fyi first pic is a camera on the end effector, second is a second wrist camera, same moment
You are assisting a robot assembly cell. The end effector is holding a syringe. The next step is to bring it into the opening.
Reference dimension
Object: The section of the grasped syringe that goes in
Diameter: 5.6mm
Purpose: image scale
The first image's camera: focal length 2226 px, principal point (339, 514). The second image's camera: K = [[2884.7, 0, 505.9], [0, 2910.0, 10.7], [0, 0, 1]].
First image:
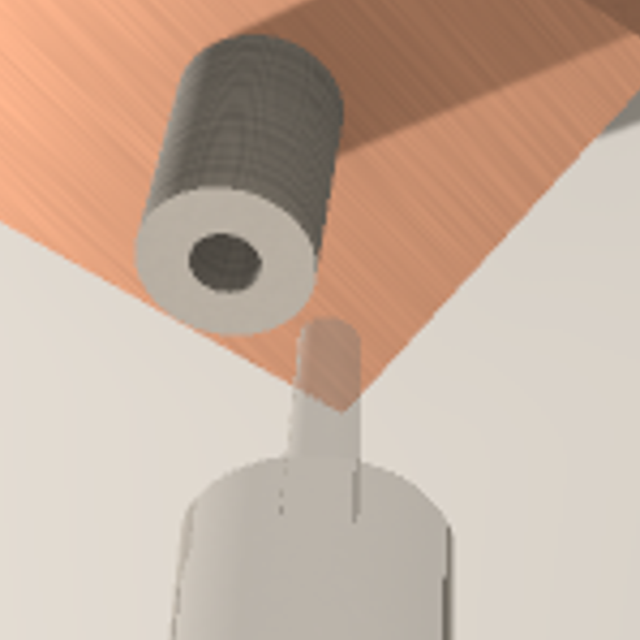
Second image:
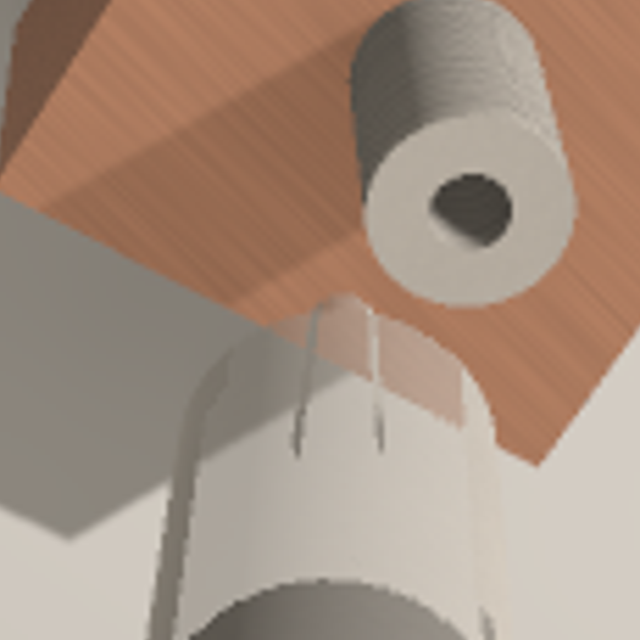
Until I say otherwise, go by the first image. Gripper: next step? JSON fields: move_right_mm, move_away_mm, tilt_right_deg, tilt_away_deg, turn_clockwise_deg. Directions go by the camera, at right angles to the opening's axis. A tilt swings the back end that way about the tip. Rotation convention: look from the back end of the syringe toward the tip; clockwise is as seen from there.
{"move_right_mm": -9.0, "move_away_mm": 3.8, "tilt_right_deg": -4, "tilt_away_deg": -5, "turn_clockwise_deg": 0}
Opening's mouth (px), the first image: (225, 263)
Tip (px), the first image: (328, 338)
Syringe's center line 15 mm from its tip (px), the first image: (320, 488)
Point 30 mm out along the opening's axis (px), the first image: (167, 523)
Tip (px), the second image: (342, 324)
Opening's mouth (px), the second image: (470, 212)
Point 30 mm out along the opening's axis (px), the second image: (514, 439)
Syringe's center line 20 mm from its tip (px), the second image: (337, 457)
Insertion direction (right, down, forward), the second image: [-0.10, -0.39, 0.92]
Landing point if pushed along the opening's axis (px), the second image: (335, 246)
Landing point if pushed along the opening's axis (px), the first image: (343, 249)
